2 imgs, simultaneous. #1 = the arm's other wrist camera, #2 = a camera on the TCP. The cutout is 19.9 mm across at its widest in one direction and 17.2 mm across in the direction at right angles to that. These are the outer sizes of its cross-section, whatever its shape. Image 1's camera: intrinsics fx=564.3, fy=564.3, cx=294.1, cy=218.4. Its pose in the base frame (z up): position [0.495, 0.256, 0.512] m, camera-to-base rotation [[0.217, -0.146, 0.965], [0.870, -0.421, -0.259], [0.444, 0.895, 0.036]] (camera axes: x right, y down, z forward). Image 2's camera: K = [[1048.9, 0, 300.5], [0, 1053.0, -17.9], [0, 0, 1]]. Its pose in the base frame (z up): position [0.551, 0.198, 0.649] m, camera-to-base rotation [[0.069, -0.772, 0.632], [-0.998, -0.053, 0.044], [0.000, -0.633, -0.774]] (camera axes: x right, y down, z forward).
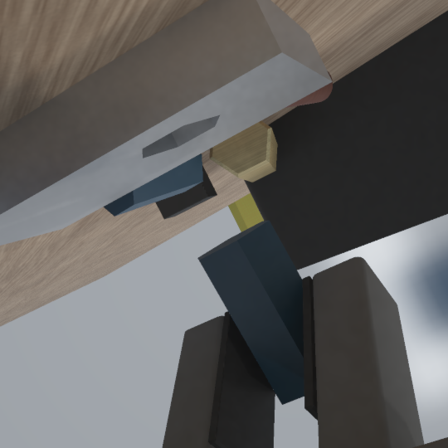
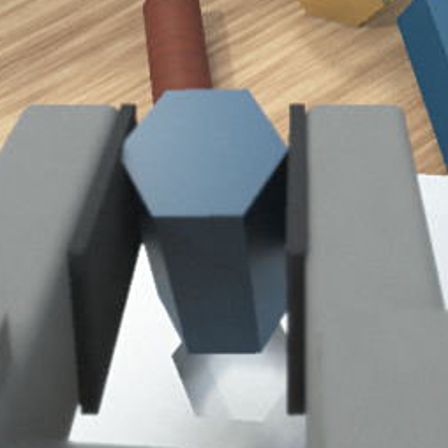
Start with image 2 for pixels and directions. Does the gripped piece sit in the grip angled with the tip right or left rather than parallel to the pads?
Right

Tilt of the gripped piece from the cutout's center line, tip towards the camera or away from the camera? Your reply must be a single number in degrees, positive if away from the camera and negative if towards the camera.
-3.6

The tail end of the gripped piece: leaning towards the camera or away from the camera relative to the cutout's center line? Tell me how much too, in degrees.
3.6 degrees away

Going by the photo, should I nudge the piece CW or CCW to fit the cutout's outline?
Nudge it 4.0° CW.

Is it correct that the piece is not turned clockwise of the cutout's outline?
Yes

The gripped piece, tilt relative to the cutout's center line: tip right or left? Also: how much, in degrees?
1.0 degrees right

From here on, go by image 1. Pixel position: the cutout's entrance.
[180, 137]

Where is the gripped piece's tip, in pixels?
[232, 239]

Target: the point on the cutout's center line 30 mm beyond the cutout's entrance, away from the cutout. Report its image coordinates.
[244, 264]

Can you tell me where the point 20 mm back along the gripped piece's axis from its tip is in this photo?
[278, 320]

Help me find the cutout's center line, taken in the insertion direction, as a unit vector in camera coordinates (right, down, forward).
[-0.44, -0.90, -0.04]

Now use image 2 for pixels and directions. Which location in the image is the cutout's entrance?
[235, 360]

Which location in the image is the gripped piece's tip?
[227, 294]

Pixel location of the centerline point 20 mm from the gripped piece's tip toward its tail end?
[214, 217]

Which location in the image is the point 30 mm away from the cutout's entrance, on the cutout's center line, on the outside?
[224, 277]

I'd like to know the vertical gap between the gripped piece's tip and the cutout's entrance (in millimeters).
24.0

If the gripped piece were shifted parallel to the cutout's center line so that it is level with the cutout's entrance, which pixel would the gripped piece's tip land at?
[236, 358]

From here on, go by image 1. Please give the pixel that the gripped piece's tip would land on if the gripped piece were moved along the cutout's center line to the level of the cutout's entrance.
[181, 137]
